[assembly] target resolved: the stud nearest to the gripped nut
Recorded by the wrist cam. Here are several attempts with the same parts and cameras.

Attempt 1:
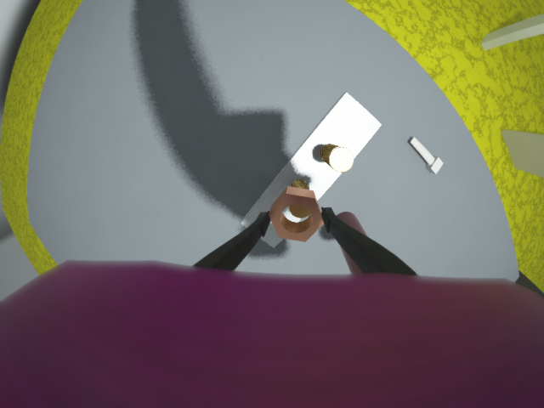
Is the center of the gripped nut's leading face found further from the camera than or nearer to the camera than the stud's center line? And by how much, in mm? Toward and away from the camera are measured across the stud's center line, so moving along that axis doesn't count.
2.4 mm nearer

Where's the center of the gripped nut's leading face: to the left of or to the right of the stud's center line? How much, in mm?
3.0 mm left

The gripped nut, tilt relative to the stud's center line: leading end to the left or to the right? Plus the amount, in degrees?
1° right

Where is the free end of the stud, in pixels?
(300, 207)

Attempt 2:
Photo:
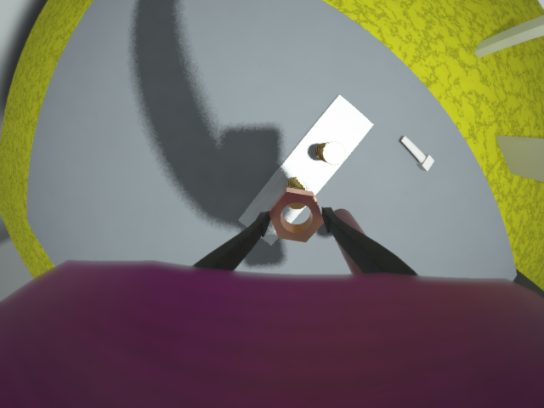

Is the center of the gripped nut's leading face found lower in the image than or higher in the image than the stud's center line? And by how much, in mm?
3.8 mm lower

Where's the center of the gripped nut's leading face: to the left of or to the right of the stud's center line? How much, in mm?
0.5 mm left

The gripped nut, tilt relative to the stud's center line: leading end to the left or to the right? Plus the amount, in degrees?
0°

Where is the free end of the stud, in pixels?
(296, 198)

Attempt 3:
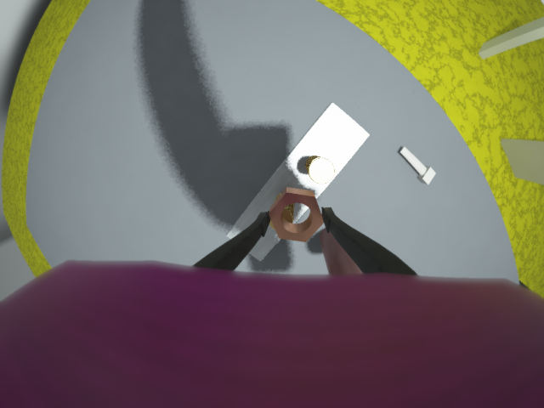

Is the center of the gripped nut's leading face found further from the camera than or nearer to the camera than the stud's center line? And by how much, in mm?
10.6 mm nearer

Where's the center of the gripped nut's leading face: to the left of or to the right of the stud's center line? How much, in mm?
10.3 mm right

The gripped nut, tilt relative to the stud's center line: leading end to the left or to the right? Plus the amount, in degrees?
2° left

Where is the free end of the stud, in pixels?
(280, 220)

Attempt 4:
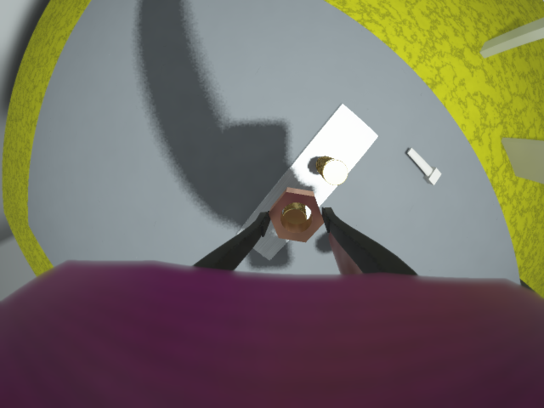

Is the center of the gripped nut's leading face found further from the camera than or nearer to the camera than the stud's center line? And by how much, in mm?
10.1 mm nearer

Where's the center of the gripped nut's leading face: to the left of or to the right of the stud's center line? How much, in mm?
1.4 mm right

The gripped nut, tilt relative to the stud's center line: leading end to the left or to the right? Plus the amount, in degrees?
0°

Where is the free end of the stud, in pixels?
(294, 220)

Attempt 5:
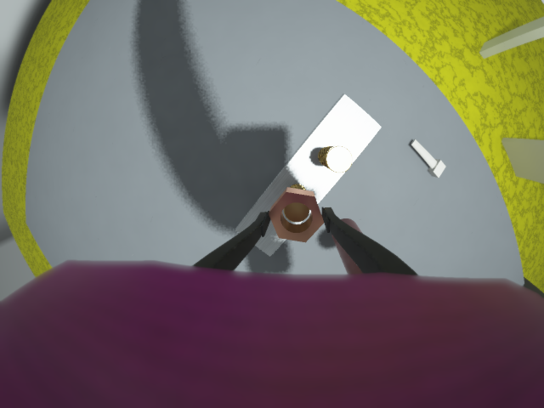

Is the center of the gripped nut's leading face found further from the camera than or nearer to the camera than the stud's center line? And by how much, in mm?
0.0 mm

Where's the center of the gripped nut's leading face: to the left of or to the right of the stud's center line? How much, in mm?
0.0 mm

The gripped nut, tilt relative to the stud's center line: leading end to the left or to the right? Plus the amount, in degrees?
0°

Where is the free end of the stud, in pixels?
(296, 210)
